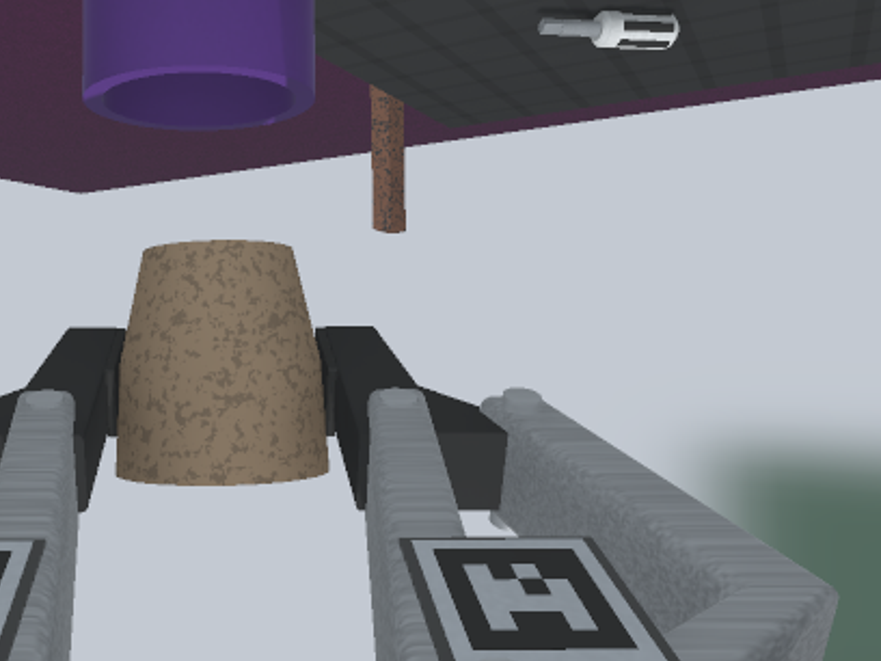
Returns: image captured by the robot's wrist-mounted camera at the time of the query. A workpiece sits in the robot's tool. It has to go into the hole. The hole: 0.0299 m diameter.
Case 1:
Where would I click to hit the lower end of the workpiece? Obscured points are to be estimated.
(217, 251)

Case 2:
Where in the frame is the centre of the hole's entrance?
(199, 102)

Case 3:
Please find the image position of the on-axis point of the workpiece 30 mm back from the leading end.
(222, 452)

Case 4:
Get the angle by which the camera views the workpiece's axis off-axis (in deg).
82°

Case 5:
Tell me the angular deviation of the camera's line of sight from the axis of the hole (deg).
74°

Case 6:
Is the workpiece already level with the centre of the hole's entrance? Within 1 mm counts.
No

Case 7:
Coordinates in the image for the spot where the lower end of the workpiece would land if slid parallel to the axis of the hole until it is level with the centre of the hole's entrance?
(216, 99)

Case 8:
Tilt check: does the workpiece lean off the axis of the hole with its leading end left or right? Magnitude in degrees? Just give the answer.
Left, 1°

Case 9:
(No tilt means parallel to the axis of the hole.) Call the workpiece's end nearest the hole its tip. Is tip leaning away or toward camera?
away

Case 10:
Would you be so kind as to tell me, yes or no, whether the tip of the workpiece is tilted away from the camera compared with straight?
Yes
